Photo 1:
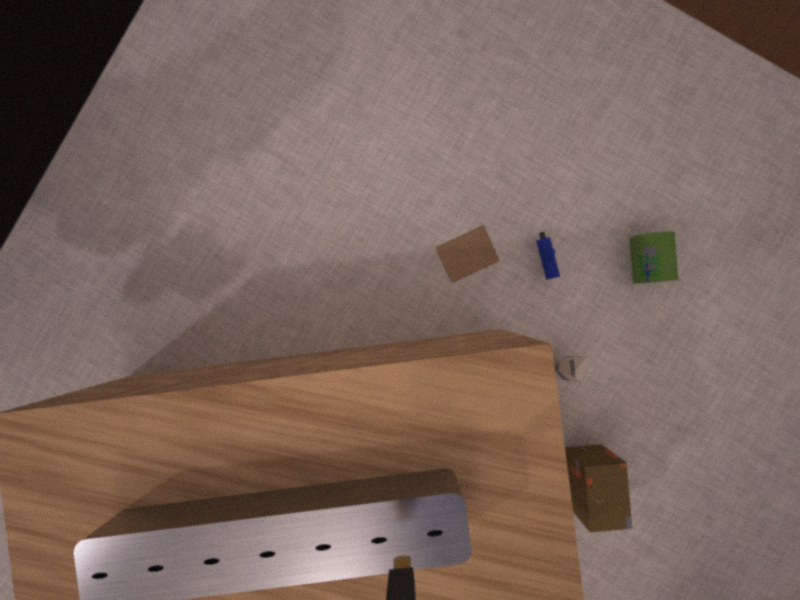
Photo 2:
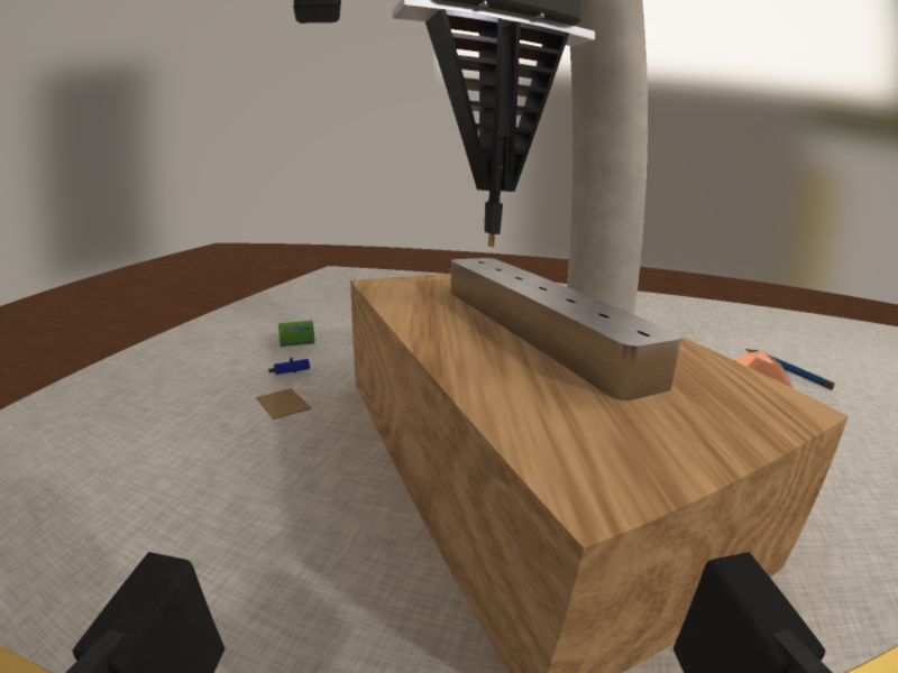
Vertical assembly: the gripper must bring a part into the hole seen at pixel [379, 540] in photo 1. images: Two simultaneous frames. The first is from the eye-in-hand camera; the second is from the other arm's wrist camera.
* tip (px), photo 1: (402, 558)
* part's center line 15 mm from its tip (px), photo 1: (401, 594)
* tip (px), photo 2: (491, 246)
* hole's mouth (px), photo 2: (498, 269)
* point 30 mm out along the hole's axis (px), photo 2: (500, 216)
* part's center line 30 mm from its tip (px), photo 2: (494, 194)
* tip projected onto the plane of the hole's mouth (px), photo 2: (490, 266)
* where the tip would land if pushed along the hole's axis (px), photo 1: (402, 536)
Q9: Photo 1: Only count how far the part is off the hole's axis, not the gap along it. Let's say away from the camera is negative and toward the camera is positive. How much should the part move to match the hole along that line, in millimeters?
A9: -2.1 mm
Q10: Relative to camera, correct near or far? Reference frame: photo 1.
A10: Far
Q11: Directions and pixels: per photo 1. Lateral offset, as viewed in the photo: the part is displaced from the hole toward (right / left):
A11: Right
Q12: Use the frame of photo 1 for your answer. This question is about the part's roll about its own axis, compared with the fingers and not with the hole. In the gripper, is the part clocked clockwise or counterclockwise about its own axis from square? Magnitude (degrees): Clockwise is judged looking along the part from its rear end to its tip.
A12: 0°
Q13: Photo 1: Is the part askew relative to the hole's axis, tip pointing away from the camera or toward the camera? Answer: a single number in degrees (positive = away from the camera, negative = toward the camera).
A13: -2
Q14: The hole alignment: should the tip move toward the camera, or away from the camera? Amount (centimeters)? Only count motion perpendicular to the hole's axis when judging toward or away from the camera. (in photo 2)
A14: toward, 0.84 cm
